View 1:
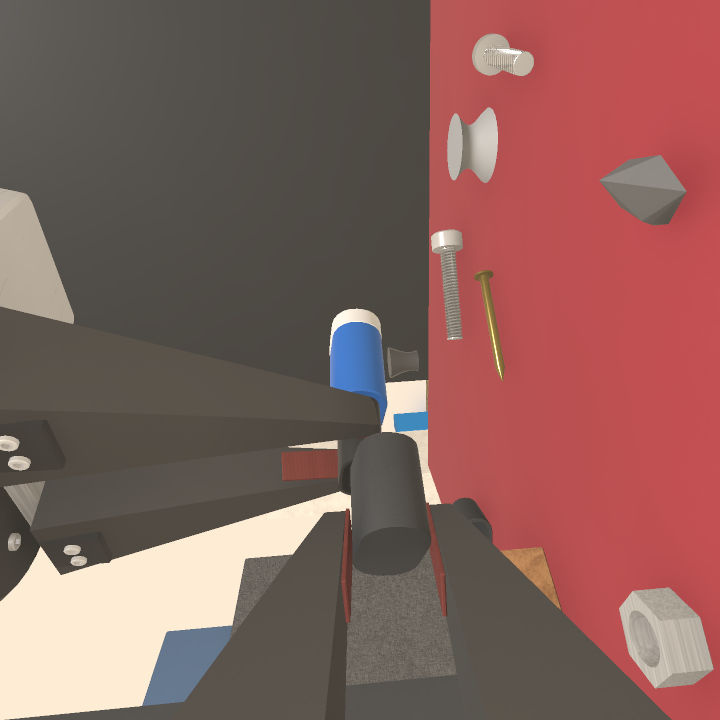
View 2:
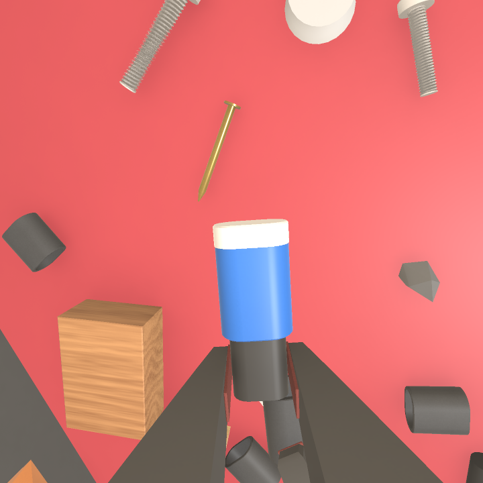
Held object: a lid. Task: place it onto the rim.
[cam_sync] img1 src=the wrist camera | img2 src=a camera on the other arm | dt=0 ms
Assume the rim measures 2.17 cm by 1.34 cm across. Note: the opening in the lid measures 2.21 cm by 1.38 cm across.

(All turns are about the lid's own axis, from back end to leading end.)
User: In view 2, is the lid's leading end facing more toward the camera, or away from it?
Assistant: toward
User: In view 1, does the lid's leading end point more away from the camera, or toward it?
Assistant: away
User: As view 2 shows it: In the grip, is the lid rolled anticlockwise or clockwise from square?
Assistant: anticlockwise
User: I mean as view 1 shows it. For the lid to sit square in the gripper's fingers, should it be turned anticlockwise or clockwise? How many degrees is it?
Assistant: anticlockwise, 16°
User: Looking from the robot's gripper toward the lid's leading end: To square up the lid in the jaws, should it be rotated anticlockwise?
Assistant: yes
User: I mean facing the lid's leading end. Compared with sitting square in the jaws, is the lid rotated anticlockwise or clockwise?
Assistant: anticlockwise
